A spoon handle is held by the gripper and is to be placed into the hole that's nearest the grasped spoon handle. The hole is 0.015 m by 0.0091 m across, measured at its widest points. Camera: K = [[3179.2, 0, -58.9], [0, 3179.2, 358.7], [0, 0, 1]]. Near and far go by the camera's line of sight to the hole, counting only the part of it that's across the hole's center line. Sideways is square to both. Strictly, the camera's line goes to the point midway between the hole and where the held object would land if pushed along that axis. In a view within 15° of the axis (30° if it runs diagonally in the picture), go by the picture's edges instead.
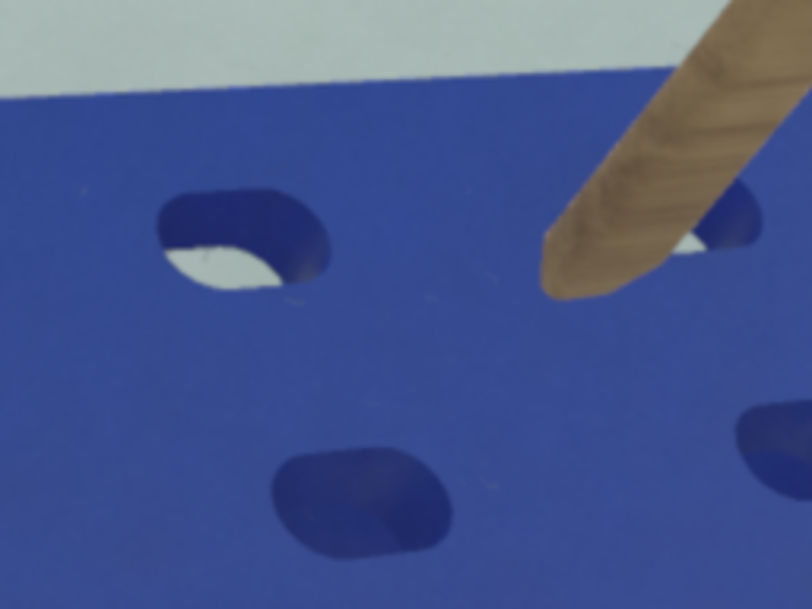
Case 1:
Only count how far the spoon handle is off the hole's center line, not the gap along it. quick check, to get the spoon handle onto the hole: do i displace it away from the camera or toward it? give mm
toward the camera, 3.4 mm

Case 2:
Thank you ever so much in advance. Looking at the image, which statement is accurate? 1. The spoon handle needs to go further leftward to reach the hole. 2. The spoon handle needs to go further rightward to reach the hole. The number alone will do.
1

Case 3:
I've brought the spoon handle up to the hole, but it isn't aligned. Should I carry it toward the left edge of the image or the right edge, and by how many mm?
The left edge, 2.0 mm

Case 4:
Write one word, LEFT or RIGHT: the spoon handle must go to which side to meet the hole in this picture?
LEFT
